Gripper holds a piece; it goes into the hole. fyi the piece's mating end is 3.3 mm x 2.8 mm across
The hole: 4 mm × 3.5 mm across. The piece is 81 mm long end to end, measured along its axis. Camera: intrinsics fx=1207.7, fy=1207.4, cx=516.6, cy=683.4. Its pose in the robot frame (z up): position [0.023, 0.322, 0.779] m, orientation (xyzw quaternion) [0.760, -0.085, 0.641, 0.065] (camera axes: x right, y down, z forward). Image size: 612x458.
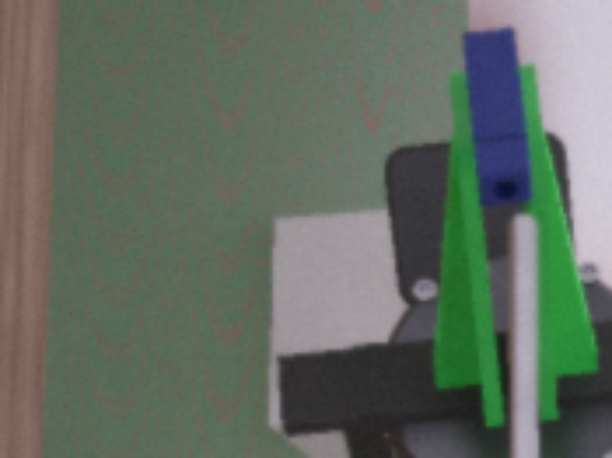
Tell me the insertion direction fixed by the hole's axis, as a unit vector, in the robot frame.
[0.46, 0.88, -0.13]
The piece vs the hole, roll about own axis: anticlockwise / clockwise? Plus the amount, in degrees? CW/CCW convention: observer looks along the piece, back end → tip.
Can't tell exactly from this view: probably between 35° clockwise and 13° anticlockwise. I'd look again from closer, or from another side.
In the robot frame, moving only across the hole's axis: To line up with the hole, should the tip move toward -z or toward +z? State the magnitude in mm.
-z, 2.6 mm
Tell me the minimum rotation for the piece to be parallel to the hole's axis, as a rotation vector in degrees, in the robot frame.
[-6, 2, -5]
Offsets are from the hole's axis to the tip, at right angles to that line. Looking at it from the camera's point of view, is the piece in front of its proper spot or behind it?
front
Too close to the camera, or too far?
Too close.
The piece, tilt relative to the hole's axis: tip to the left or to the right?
right
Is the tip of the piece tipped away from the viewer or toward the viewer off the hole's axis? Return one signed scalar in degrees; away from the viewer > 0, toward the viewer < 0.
-5
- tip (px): (522, 220)
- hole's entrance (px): (505, 190)
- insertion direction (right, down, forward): [-0.09, -0.95, 0.29]
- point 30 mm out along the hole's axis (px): (527, 391)
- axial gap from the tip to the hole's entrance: 11.5 mm
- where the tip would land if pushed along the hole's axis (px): (514, 143)
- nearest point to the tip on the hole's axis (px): (513, 264)
